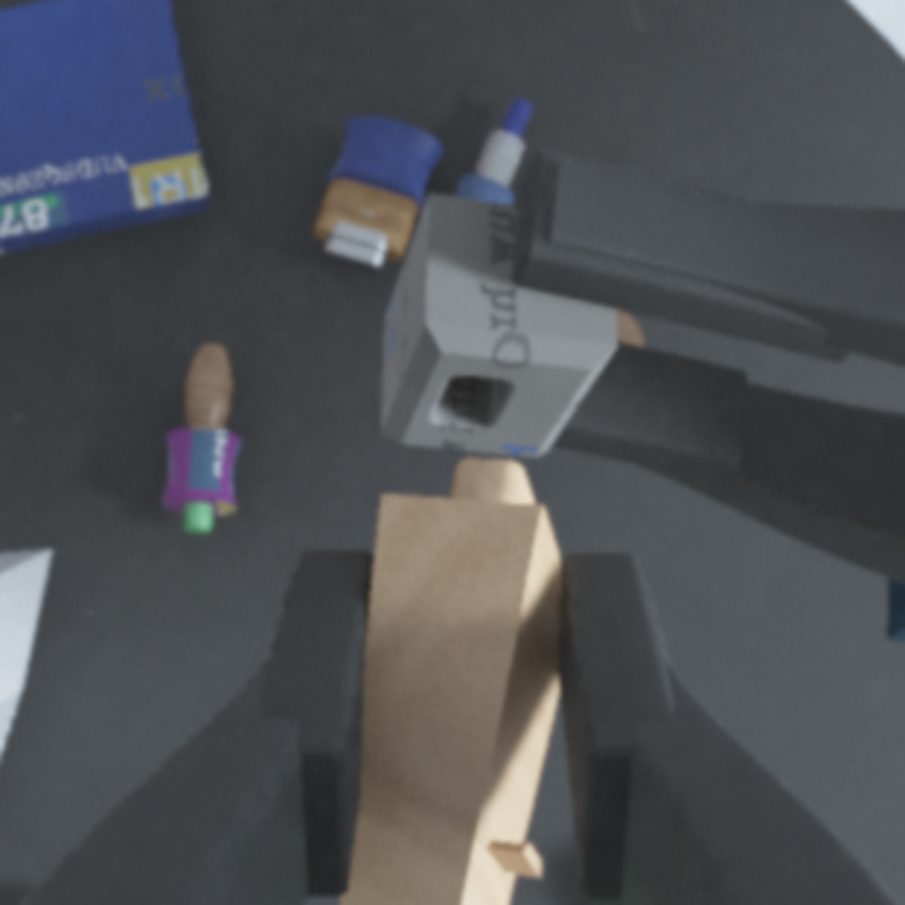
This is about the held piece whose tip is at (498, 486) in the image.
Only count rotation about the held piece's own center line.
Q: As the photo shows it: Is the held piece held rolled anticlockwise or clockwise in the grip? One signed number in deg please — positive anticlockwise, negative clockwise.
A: 10.9
